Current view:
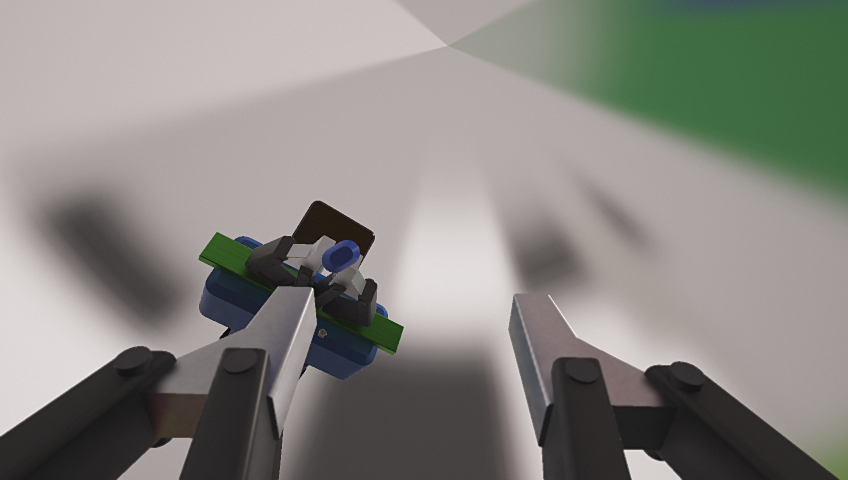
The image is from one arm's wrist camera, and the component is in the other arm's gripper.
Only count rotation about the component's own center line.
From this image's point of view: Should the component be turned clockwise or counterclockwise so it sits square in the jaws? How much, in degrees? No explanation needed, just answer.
31° counterclockwise
